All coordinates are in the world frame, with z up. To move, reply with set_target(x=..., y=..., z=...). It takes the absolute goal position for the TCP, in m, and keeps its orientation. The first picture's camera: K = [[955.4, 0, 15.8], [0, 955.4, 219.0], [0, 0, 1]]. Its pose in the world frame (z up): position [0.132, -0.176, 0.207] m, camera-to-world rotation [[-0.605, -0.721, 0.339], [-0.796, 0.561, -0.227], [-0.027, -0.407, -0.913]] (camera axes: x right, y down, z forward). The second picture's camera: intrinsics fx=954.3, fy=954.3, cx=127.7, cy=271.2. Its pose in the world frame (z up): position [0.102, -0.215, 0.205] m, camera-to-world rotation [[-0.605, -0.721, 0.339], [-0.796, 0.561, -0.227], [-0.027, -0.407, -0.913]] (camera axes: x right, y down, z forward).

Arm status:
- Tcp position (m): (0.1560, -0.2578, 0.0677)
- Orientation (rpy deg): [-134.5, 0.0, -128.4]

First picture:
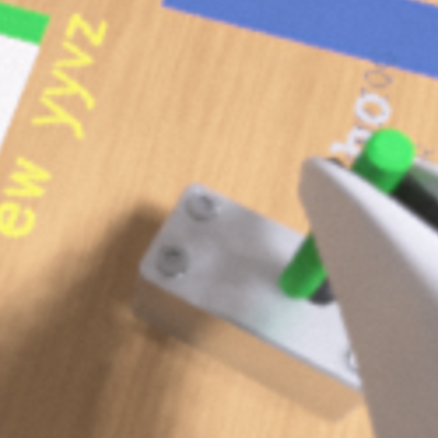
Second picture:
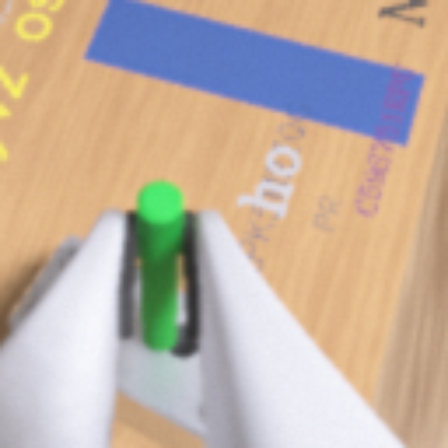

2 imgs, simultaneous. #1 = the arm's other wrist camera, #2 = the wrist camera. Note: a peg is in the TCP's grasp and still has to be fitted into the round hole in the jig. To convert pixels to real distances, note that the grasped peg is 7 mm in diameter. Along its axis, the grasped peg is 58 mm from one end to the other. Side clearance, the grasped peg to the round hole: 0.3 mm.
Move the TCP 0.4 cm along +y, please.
set_target(x=0.1560, y=-0.2538, z=0.0677)
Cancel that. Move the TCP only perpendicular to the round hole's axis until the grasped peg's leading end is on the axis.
set_target(x=0.1526, y=-0.2612, z=0.0677)
